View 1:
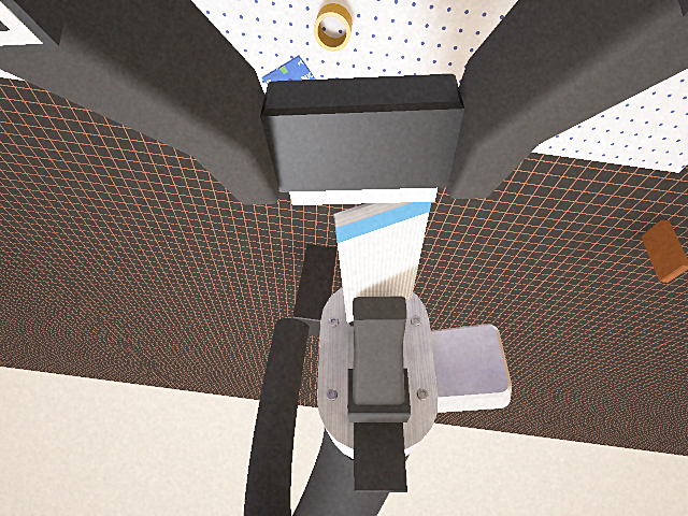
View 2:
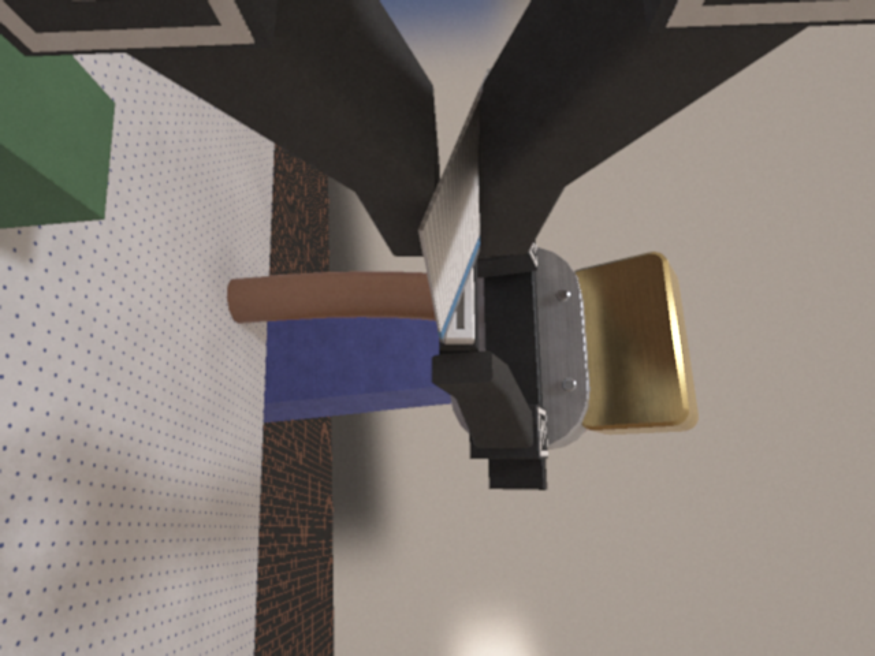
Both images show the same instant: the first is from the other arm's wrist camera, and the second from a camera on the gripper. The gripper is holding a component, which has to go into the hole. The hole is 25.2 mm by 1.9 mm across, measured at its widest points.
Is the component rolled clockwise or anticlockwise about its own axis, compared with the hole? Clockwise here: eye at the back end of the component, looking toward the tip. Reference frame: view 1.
clockwise
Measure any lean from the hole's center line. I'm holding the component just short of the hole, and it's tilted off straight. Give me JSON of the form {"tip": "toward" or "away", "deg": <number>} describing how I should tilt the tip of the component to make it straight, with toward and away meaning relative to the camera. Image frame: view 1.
{"tip": "away", "deg": 3}
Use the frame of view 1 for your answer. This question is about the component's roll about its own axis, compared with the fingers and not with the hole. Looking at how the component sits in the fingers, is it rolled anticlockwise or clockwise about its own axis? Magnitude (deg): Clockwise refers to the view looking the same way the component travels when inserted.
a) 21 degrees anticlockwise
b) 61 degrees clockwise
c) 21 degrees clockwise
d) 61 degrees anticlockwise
c
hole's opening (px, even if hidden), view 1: (362, 193)
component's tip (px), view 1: (385, 198)
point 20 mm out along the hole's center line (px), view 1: (364, 248)
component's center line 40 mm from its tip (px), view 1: (380, 284)
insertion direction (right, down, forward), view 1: [-0.05, -0.58, -0.81]
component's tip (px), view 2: (459, 295)
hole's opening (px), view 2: (459, 279)
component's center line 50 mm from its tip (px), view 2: (457, 182)
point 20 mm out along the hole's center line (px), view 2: (463, 245)
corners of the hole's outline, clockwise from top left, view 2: (454, 231), (462, 231), (463, 328), (456, 328)
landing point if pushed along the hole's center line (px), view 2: (459, 298)
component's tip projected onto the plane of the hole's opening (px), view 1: (385, 192)
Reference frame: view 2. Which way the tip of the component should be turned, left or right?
It should be turned to the left.
